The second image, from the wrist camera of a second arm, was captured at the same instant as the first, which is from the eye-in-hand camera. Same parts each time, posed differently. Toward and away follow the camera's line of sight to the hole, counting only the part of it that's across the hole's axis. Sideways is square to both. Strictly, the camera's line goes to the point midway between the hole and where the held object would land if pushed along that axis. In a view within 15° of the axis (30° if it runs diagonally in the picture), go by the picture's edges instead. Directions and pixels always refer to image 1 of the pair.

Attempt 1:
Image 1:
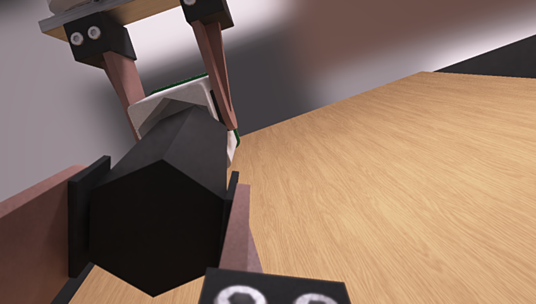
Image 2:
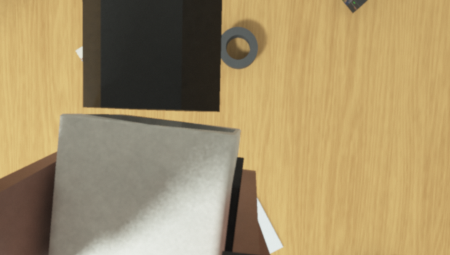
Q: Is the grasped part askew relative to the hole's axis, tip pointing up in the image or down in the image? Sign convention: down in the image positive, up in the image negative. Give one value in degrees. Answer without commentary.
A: 1
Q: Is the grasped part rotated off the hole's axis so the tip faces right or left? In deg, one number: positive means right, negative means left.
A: -5
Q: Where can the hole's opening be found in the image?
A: (180, 137)
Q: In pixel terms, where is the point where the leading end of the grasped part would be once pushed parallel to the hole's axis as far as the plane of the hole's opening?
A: (193, 141)

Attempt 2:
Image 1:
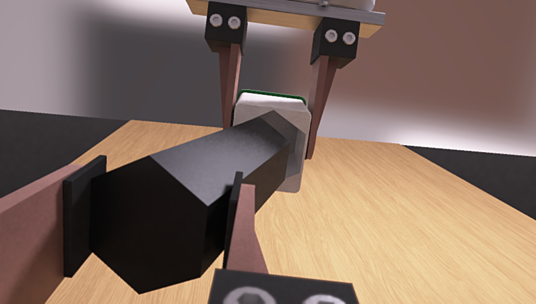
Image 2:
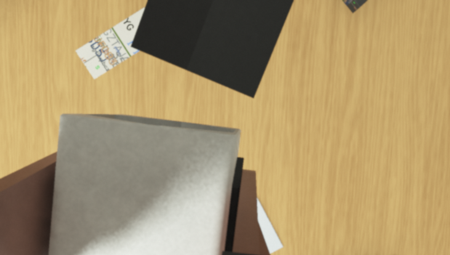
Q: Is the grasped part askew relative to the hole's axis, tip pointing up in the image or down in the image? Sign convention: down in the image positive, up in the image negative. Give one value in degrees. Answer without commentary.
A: 4
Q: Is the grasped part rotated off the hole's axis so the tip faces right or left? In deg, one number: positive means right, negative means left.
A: 15
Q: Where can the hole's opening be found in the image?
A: (268, 149)
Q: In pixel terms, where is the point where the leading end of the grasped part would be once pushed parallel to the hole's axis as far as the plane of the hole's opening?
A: (255, 147)

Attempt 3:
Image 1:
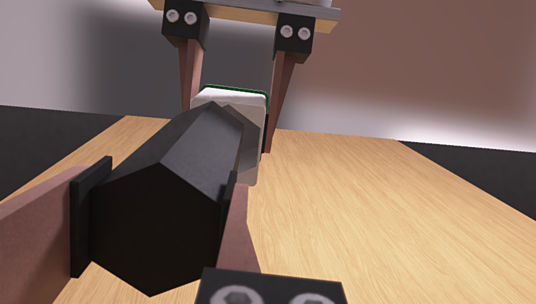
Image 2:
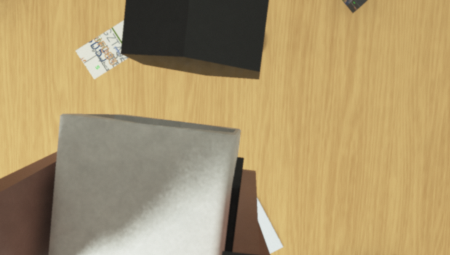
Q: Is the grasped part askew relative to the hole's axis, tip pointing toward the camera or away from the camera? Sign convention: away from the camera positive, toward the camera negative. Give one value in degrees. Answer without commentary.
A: 0
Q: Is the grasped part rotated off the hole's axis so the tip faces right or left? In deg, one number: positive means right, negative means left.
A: 0
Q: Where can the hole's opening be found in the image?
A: (224, 143)
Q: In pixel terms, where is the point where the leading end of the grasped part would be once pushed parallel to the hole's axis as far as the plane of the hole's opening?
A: (212, 131)

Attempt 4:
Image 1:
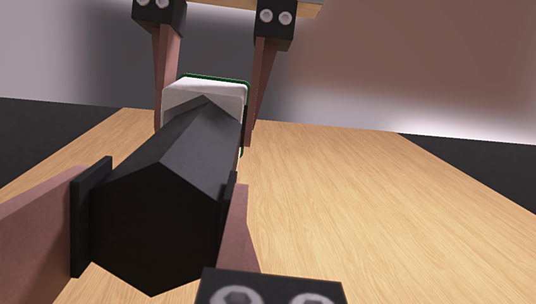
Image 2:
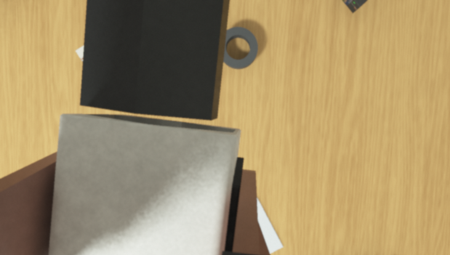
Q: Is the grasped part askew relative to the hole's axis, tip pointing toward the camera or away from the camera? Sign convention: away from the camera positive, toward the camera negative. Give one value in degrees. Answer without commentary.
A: 2
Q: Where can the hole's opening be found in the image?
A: (199, 136)
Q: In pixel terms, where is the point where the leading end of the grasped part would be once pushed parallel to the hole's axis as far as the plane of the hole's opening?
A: (207, 138)

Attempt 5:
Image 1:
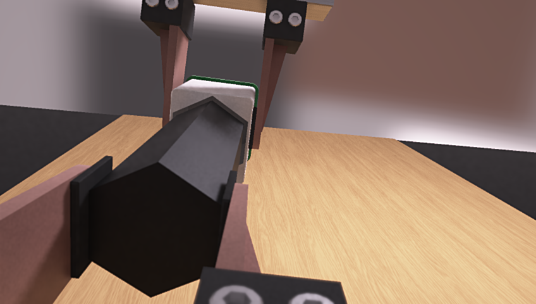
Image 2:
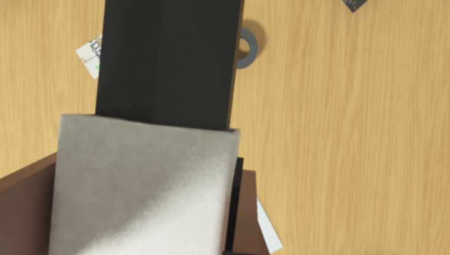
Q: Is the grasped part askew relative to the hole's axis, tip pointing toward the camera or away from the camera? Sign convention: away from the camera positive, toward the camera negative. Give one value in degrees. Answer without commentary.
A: 0
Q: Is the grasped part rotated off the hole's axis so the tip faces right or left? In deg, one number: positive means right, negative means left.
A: 0
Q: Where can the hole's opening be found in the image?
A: (208, 138)
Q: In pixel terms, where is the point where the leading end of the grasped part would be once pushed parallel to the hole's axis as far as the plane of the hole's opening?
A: (208, 138)

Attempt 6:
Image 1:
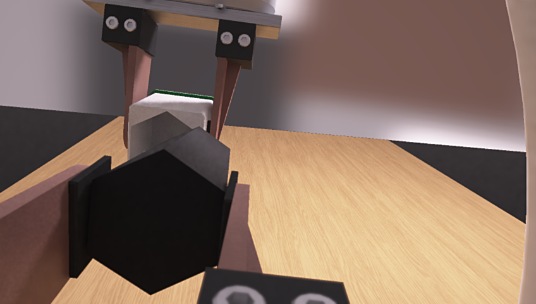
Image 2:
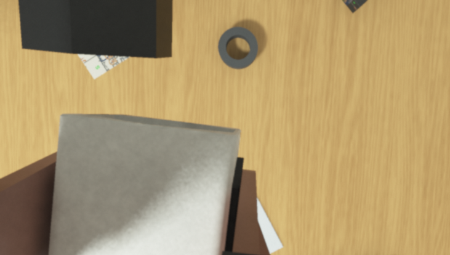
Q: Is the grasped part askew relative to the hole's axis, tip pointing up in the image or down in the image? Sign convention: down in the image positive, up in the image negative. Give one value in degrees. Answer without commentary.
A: 9
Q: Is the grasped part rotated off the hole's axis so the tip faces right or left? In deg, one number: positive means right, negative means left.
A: -4
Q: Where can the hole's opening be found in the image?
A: (164, 149)
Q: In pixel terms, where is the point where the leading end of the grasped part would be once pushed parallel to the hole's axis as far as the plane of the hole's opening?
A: (200, 154)
